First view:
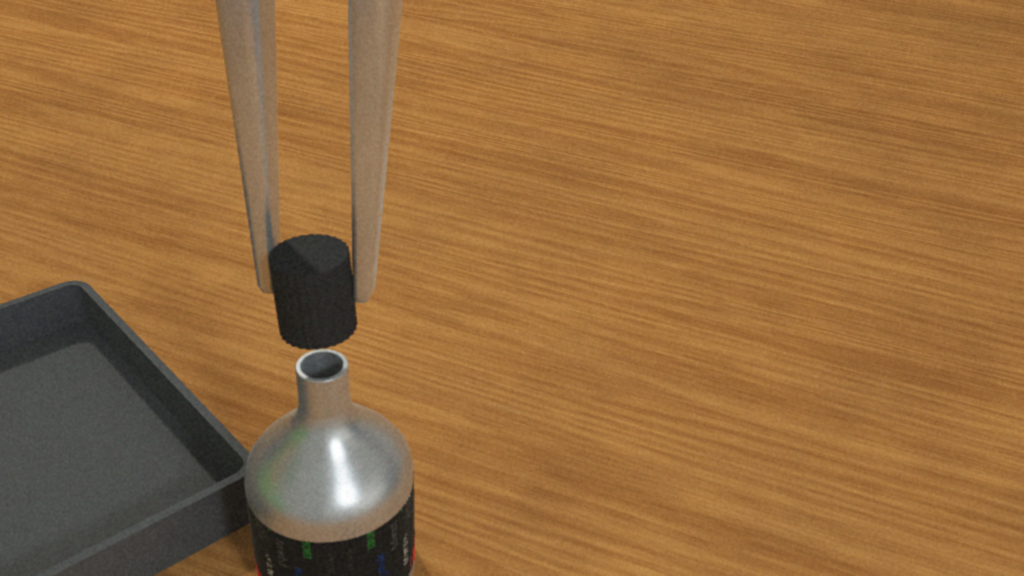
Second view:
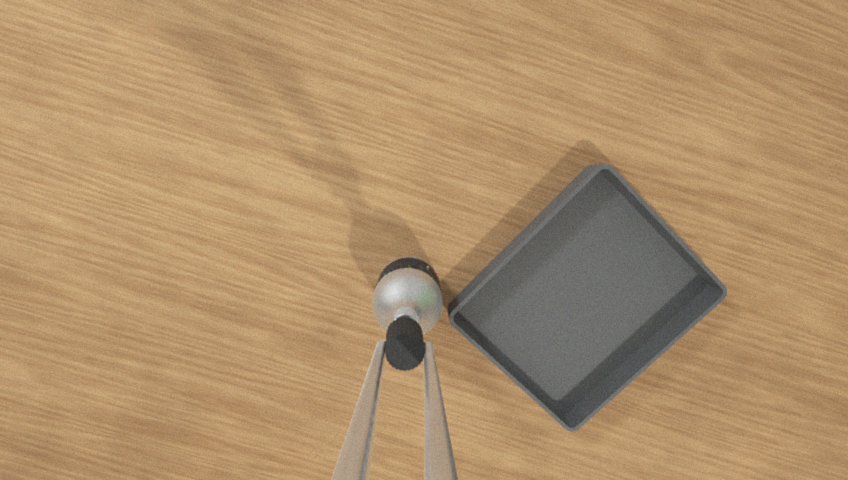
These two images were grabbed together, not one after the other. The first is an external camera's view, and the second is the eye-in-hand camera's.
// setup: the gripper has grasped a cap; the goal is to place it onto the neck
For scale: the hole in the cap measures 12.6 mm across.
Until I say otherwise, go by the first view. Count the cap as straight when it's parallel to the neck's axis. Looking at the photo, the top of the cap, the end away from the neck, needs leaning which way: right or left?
right

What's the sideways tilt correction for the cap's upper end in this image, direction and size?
Right, 3°

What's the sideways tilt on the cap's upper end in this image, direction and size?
Left, 3°

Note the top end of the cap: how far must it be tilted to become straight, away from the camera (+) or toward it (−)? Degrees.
-2°

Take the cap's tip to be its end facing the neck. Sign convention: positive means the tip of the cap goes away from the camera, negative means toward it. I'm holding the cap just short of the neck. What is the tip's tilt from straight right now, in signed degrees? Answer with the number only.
-2
